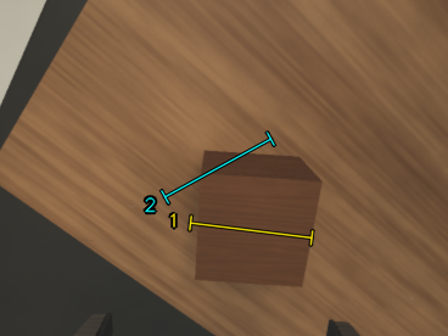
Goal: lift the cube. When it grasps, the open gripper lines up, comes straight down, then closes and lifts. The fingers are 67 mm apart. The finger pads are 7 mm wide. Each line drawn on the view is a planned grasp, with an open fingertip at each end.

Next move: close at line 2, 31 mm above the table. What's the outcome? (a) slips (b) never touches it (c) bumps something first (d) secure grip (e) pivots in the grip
a
